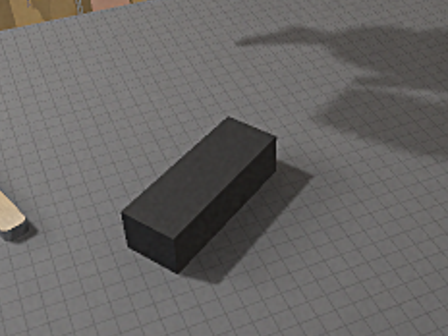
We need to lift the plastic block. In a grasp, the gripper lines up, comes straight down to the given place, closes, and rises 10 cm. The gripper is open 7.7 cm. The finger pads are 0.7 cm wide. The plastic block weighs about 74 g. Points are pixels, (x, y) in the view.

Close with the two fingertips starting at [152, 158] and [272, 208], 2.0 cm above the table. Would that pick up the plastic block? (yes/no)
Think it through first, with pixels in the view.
Way in: clear.
The fingers overlap it by 0.7 cm from their tips.
Width at the pads: 3.3 cm
Once gripped, the pads press on it head-on.
Weight: about 74 g
Center of mass: [204, 189], 0.1 cm horizontally from the middle of where it's gripped
The pads can hold that.
Answer: yes
